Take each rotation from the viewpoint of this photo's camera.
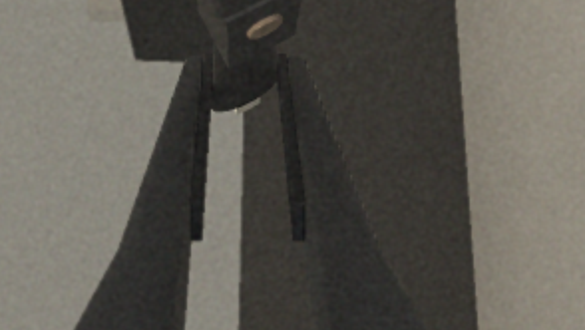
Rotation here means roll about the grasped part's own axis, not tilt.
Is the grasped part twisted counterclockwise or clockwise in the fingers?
Counterclockwise

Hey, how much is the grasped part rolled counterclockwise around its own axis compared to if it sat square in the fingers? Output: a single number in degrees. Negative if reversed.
28
